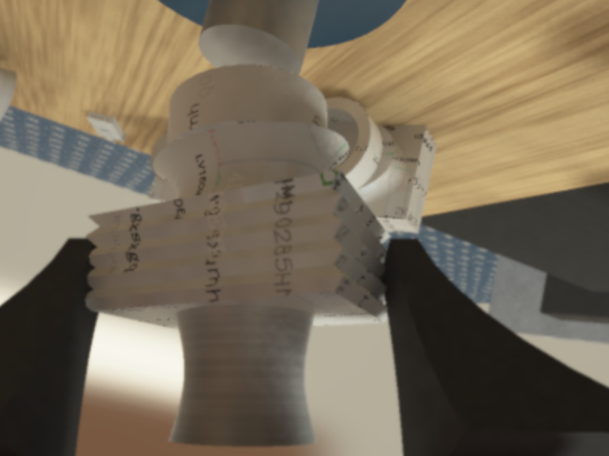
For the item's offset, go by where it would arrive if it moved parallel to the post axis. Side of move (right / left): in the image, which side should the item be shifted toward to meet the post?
Left

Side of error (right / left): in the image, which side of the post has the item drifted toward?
Right

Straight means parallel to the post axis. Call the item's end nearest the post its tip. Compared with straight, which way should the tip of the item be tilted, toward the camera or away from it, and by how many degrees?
Toward the camera, 8.9°

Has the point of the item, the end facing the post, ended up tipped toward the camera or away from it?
Away from it

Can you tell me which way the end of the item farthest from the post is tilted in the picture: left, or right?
Right
